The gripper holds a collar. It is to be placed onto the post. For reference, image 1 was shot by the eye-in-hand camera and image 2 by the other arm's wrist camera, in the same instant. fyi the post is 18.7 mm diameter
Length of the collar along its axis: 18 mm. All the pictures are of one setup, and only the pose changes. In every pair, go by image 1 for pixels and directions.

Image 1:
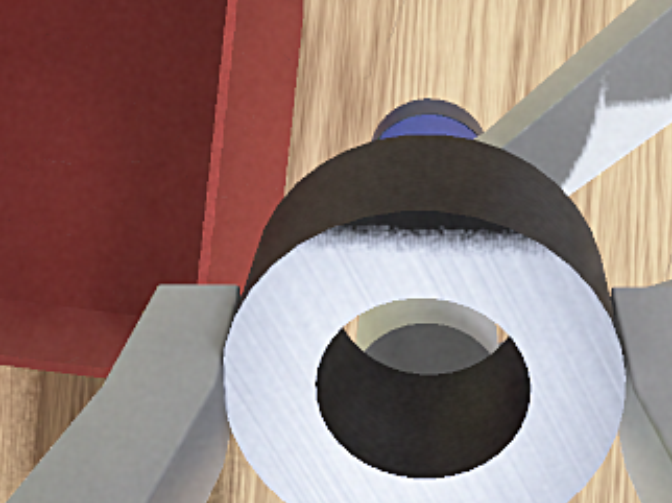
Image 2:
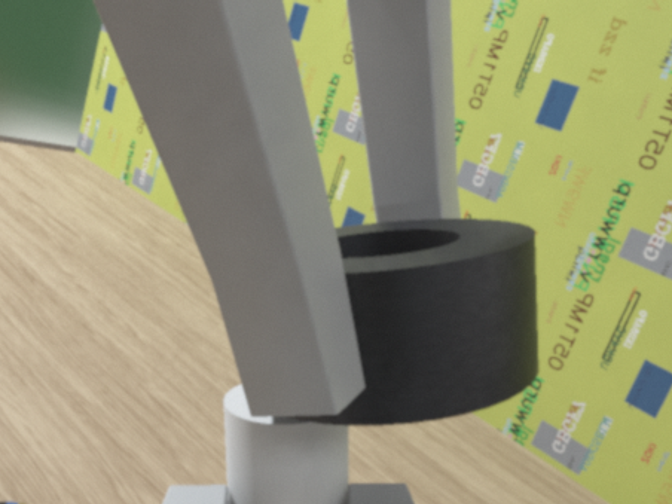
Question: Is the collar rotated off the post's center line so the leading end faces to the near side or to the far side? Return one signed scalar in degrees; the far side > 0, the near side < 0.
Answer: -6

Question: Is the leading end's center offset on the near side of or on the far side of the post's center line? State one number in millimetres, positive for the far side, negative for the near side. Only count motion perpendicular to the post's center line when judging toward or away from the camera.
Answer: -16
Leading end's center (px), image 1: (427, 294)
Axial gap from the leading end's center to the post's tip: 6 mm

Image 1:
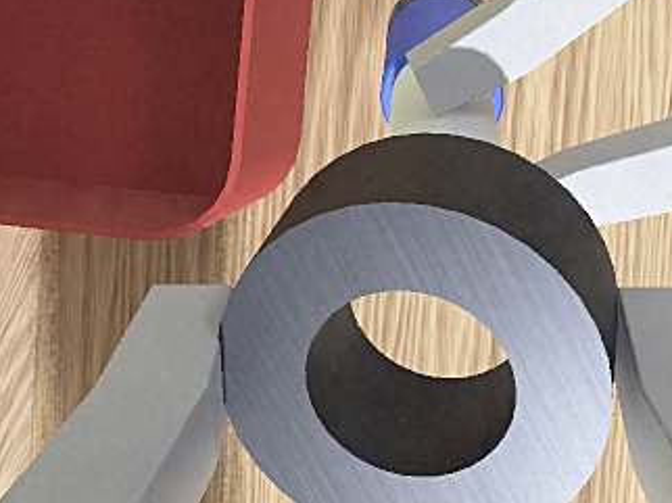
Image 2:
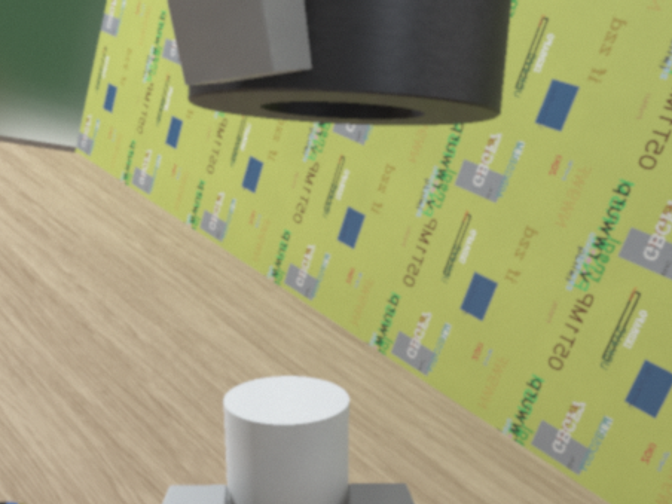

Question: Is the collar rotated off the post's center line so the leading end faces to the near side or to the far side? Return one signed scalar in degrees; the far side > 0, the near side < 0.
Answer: 0

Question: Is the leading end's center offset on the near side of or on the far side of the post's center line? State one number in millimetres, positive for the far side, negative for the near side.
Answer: -8
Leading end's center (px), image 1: (440, 296)
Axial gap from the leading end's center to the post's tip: 41 mm

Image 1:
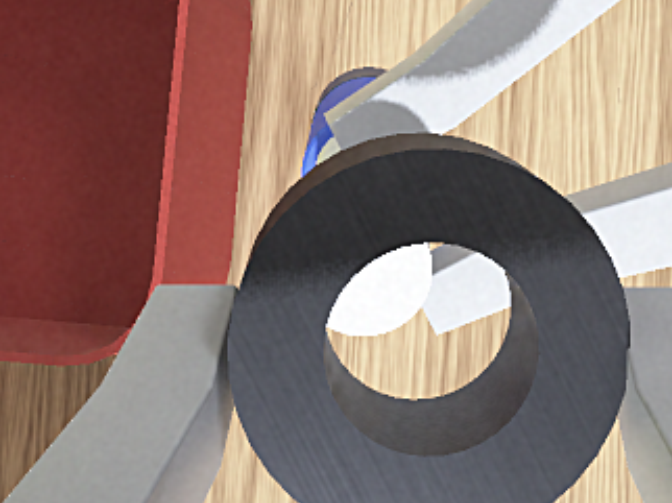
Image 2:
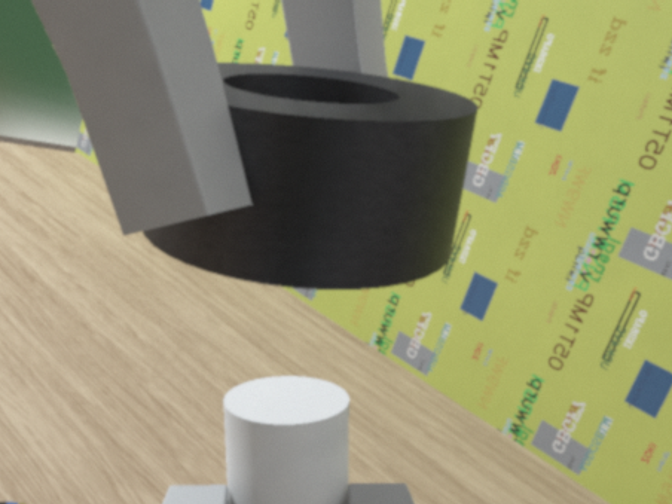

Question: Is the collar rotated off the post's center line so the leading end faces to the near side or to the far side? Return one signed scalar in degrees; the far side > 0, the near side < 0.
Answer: 8

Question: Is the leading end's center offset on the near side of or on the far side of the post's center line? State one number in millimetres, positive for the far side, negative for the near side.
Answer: -5
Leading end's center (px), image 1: (417, 307)
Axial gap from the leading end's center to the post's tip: 26 mm
